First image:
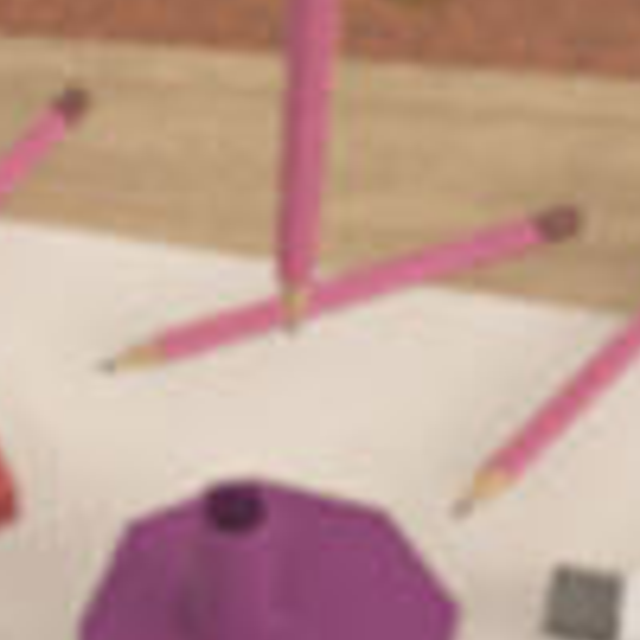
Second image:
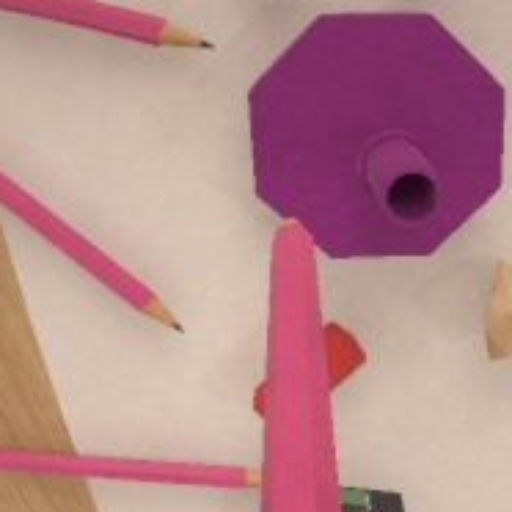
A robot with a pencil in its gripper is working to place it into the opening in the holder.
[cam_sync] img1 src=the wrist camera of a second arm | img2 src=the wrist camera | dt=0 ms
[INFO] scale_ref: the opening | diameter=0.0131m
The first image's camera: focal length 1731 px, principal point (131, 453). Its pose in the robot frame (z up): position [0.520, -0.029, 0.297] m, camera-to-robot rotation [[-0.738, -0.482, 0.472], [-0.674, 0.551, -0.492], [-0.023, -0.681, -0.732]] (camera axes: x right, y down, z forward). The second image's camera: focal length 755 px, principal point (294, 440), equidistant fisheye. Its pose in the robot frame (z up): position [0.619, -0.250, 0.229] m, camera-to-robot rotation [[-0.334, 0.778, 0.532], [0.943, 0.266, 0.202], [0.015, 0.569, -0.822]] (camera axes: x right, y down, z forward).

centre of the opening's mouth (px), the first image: (233, 509)
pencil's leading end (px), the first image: (291, 335)
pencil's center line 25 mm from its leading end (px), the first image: (297, 236)
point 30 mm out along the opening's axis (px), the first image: (236, 399)
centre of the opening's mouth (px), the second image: (412, 197)
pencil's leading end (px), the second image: (291, 218)
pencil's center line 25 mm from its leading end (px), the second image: (292, 256)
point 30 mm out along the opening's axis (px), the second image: (434, 236)
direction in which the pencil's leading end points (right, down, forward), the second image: [-0.01, -0.57, 0.82]
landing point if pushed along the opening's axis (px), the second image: (290, 195)
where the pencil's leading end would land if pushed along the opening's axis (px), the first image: (286, 403)

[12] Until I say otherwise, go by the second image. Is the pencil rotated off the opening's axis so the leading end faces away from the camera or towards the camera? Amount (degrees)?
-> 0°

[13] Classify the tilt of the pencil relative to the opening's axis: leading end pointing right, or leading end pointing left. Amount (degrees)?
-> 0°

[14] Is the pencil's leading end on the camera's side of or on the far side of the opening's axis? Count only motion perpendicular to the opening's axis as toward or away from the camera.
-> camera's side

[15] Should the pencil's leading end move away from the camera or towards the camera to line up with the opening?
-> away

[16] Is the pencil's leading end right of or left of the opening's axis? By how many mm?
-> left, 29.2 mm

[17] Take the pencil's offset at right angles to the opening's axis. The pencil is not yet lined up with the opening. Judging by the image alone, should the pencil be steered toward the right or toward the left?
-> Toward the right

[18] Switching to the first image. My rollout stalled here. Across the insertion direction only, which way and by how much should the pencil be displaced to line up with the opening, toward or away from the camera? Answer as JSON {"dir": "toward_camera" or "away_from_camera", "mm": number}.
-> {"dir": "toward_camera", "mm": 29.2}

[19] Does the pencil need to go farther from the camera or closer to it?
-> Closer to the camera, by 29.2 mm.
